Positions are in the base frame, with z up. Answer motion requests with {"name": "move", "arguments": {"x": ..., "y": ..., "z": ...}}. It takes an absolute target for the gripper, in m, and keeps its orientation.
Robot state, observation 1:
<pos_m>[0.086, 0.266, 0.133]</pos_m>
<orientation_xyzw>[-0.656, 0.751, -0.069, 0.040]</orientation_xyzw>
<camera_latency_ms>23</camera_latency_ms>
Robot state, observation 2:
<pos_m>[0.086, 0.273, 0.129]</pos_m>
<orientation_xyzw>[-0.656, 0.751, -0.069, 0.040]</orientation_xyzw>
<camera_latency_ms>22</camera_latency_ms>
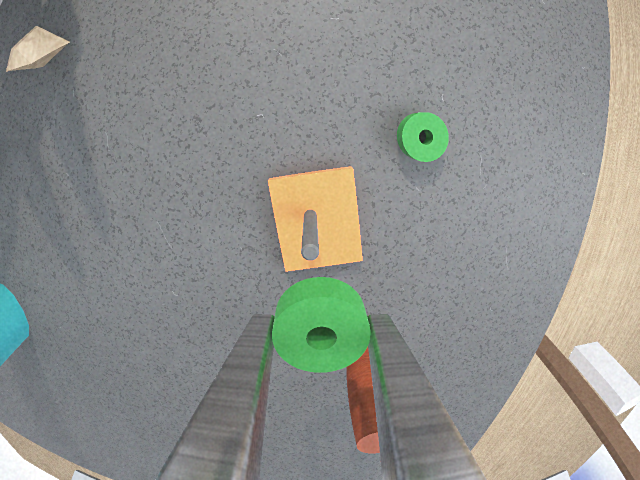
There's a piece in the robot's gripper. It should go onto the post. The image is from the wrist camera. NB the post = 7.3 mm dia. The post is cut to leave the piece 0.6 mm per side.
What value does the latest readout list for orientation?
[-0.656, 0.751, -0.069, 0.040]
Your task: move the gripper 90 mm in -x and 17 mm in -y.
{"name": "move", "arguments": {"x": -0.004, "y": 0.256, "z": 0.129}}
